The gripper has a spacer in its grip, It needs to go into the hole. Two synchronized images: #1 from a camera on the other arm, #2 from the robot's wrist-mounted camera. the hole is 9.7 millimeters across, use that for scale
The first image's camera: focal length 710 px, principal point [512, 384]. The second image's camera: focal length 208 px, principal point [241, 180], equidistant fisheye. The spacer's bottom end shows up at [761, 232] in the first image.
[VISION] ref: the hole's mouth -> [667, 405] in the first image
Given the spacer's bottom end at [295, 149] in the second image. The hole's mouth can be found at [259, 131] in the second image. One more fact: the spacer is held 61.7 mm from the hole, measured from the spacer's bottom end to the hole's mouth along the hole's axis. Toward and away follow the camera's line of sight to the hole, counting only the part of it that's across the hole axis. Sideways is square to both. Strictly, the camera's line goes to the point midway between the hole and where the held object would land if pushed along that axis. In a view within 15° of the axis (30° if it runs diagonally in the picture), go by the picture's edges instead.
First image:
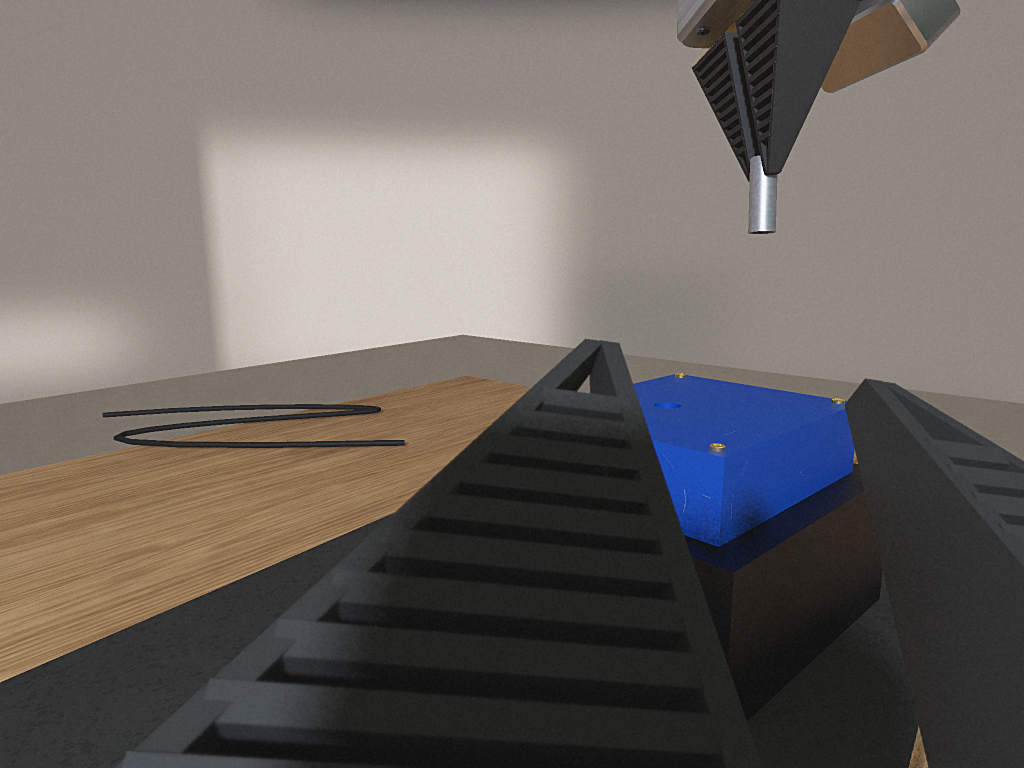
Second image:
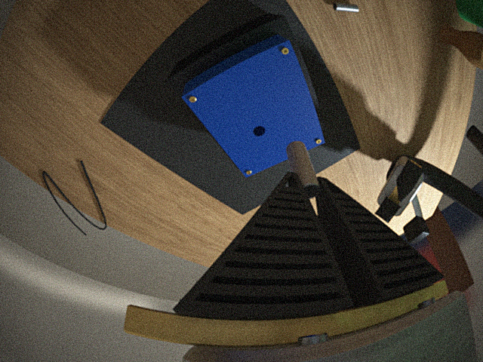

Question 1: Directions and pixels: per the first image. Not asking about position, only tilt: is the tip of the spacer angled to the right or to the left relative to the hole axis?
Right

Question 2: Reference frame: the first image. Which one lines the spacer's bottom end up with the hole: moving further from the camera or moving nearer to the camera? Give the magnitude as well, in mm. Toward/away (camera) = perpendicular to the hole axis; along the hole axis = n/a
Nearer, 13.4 mm

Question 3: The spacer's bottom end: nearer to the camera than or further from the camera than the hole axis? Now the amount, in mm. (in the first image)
Further, 13.4 mm

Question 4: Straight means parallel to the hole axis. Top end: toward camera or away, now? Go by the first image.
away

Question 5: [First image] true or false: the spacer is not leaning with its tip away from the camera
true
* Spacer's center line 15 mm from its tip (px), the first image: [763, 189]
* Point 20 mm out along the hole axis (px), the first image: [669, 351]
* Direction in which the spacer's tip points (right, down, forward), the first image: [0.00, 1.00, 0.08]
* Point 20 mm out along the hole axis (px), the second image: [264, 147]
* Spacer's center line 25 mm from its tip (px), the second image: [308, 190]
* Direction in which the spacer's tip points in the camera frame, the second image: [0.00, -0.72, 0.69]
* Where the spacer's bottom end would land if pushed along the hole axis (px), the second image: [267, 93]
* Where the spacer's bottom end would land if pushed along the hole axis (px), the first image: [749, 402]

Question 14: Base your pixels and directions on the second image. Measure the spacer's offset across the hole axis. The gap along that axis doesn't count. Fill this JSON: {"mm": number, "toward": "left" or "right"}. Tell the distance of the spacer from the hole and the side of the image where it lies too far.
{"mm": 16.0, "toward": "right"}

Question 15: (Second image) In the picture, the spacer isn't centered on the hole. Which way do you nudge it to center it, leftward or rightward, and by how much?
Leftward, 16.0 mm
